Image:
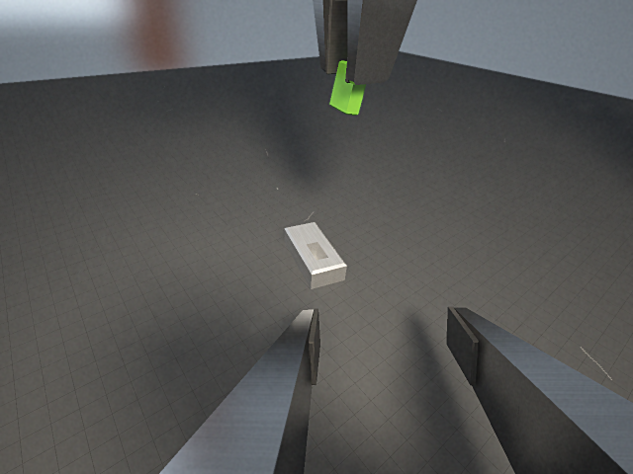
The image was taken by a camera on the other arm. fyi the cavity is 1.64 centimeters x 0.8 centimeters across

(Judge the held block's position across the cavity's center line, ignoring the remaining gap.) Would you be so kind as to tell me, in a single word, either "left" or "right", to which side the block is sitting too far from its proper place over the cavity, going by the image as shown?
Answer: right

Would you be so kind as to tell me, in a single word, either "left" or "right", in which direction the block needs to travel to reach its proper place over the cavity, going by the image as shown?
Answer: left

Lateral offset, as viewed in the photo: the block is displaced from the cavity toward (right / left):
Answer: Right

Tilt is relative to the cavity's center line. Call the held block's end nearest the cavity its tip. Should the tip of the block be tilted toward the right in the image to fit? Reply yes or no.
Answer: yes

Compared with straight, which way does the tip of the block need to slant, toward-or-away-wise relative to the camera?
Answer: Away from the camera

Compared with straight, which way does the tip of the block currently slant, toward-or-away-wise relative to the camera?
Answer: Toward the camera

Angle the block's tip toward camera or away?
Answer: away

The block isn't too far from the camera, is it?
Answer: Yes, it is.

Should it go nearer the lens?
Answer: Yes
